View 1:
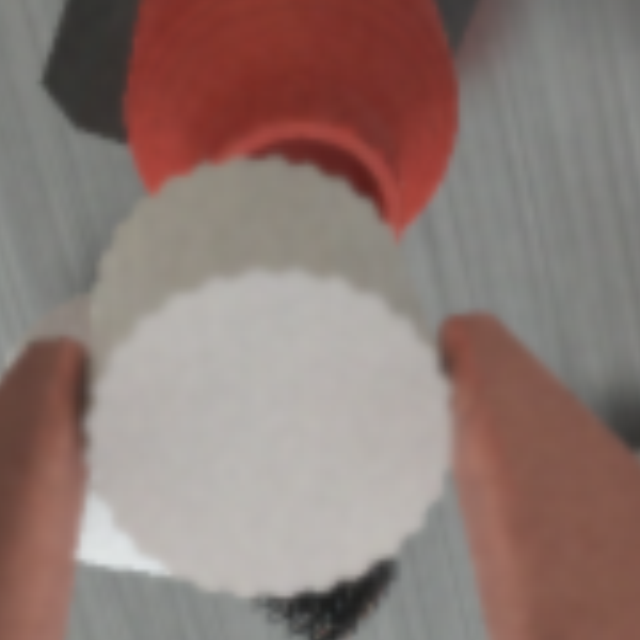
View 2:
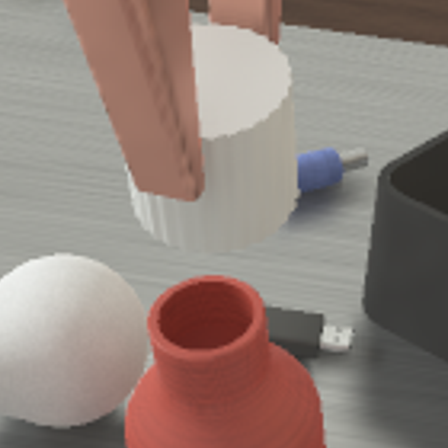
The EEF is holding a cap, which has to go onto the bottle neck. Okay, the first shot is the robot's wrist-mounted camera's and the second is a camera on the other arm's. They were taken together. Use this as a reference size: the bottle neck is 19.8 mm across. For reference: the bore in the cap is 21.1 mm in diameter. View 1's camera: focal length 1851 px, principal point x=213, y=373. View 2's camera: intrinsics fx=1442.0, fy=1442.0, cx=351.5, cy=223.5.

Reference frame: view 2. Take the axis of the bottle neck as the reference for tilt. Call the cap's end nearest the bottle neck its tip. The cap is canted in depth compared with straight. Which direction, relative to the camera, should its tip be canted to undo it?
Toward the camera
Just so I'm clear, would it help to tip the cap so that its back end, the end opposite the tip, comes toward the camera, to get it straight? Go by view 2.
No
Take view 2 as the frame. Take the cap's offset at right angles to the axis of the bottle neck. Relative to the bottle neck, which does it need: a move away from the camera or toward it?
toward
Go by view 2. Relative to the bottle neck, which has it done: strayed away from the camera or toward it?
away
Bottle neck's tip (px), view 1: x=299, y=218
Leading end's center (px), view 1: x=252, y=308
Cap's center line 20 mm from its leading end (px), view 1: x=268, y=419
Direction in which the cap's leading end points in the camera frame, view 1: [-0.04, -0.43, 0.90]
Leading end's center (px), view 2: x=215, y=193
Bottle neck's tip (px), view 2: x=206, y=315
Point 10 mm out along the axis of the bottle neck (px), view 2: x=198, y=271
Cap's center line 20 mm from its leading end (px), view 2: x=204, y=96
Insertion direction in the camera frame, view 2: [0.05, 0.74, 0.67]
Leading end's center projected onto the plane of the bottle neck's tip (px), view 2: x=232, y=299
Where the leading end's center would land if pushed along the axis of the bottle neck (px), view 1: x=250, y=192
